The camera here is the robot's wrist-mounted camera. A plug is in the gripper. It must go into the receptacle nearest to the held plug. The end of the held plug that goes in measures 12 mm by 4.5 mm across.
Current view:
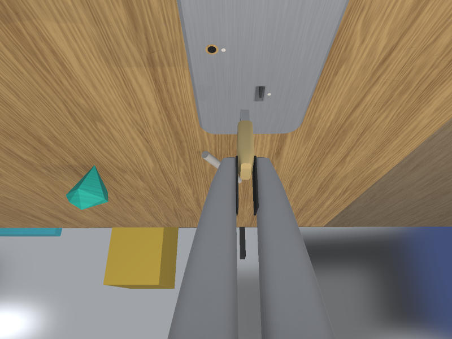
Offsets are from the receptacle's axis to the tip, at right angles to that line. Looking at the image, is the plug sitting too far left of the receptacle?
Yes
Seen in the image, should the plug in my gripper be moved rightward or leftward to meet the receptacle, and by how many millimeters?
Rightward, 8.9 mm
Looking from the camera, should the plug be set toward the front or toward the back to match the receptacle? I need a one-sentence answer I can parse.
It should be set toward the back.
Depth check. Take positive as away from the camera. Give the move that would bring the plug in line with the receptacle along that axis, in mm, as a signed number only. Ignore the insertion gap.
+2.9
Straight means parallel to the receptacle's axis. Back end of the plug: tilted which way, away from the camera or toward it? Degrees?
Toward the camera, 20°
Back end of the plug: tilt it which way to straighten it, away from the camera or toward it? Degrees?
Away from the camera, 20°
